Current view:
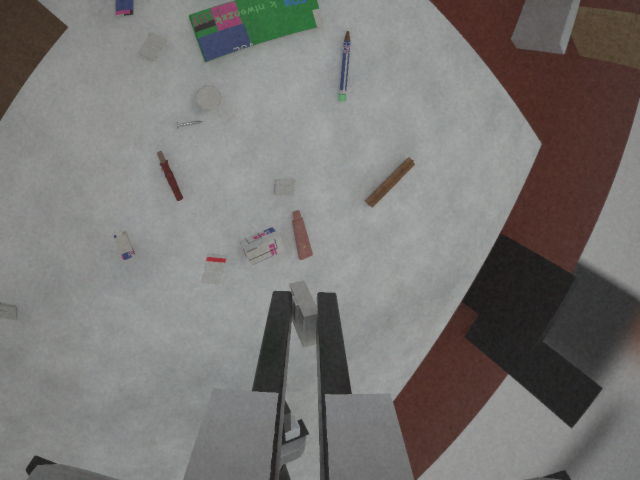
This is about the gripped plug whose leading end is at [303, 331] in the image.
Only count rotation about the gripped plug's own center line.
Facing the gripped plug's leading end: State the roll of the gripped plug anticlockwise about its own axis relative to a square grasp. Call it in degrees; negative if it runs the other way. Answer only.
-20
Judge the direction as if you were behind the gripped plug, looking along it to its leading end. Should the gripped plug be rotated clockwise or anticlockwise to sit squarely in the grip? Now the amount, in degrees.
20° clockwise
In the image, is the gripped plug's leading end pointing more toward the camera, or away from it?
away
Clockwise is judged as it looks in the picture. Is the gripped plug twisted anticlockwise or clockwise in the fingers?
anticlockwise
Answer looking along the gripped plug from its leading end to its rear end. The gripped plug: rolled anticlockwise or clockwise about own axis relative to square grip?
clockwise
